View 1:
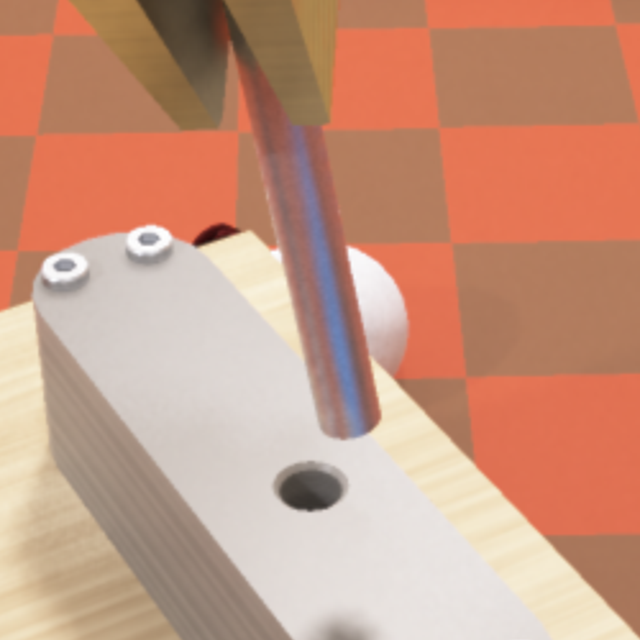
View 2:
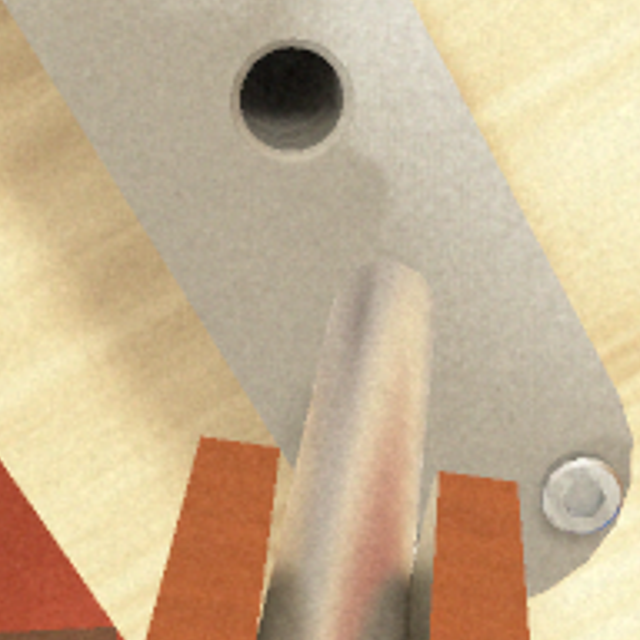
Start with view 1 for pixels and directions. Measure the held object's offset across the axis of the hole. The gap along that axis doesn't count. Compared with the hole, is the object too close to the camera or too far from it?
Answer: Too close
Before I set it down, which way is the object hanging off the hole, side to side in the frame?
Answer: Right
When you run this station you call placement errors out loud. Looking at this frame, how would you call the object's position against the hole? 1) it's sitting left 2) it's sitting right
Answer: 2
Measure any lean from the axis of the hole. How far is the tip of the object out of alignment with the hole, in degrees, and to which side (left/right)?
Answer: 9 degrees, right
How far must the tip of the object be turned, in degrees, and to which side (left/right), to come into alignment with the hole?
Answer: 9 degrees, left
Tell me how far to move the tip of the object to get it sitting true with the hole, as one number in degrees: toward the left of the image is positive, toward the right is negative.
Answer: 9°
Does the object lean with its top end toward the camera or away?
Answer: away
